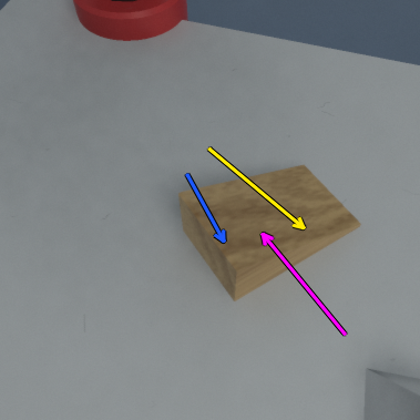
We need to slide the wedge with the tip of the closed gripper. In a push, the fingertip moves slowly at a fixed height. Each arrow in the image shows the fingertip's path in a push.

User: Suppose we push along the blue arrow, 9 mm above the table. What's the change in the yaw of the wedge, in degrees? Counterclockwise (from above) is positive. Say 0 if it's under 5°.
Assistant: 31

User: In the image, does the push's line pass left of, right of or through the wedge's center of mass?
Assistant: Left of it

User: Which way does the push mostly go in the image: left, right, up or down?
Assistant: down
